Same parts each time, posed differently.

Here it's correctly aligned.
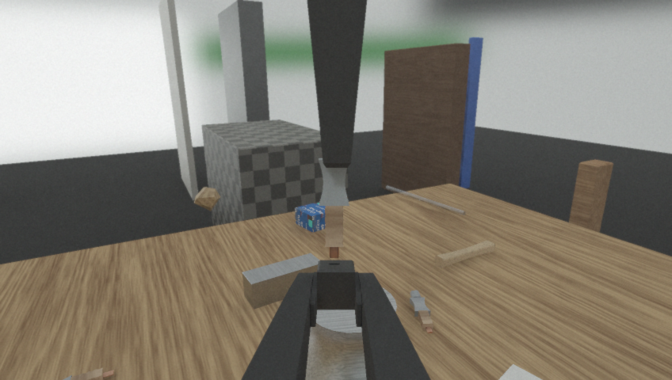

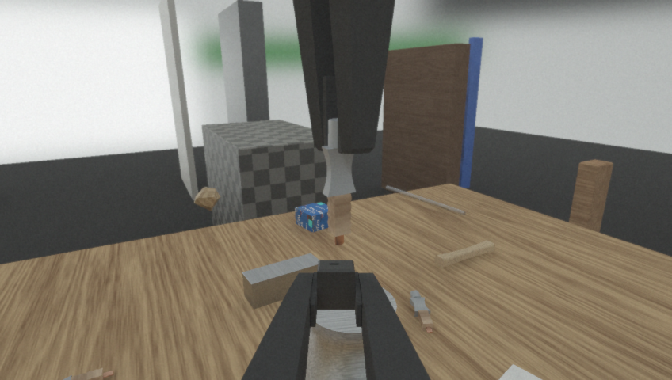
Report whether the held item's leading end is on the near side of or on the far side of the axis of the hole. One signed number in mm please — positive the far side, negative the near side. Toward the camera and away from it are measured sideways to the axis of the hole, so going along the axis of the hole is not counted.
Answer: -1
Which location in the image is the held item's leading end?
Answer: x=339, y=244
